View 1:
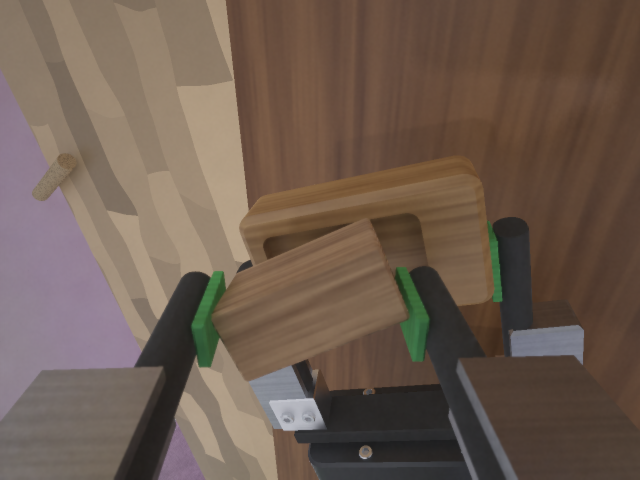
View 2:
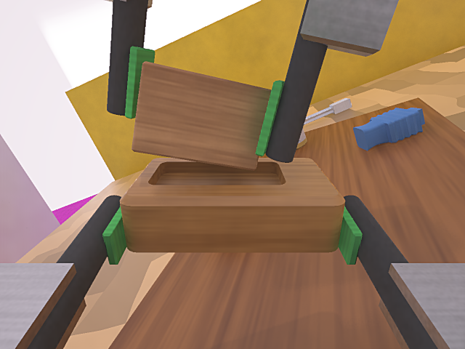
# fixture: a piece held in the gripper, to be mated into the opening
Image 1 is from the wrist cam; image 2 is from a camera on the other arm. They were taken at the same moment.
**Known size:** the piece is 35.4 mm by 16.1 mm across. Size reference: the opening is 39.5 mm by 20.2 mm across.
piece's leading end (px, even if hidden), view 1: (313, 274)
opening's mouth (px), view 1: (344, 261)
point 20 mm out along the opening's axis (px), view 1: (333, 311)
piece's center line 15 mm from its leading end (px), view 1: (310, 300)
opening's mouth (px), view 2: (218, 172)
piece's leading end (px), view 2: (194, 156)
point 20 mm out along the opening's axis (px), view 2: (217, 106)
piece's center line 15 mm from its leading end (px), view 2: (203, 107)
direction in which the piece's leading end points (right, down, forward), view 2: [-0.19, 0.96, 0.20]
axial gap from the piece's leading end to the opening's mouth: 4.8 mm
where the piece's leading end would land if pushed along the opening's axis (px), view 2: (195, 171)
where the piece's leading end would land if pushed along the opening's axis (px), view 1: (317, 264)
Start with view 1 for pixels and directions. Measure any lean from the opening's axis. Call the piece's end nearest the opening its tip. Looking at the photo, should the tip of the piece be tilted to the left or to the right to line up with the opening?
To the right.
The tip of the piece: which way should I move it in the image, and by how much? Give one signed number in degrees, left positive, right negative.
-5°
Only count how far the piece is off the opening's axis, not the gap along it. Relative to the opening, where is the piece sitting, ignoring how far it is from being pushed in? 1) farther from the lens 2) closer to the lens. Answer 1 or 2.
1
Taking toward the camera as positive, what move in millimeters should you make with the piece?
3.1 mm
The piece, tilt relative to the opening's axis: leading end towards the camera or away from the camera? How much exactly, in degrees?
14° away
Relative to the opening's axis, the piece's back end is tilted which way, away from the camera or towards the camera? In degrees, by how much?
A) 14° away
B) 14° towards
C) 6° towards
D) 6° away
B
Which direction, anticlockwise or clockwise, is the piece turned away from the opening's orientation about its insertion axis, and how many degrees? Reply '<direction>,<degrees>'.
anticlockwise,10
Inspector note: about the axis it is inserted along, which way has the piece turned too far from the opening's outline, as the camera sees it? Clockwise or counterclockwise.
counterclockwise
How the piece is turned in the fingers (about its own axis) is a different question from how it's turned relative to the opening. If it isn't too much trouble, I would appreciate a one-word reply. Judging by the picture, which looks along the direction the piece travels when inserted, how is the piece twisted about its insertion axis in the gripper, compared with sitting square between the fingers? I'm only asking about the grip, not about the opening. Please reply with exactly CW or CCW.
CCW
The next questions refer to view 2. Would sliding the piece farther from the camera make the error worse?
Yes
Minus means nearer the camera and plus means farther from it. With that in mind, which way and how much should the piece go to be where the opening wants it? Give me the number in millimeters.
-1.1 mm
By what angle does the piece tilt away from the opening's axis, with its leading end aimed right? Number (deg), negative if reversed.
-12
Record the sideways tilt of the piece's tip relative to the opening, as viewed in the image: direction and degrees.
Left, 12°
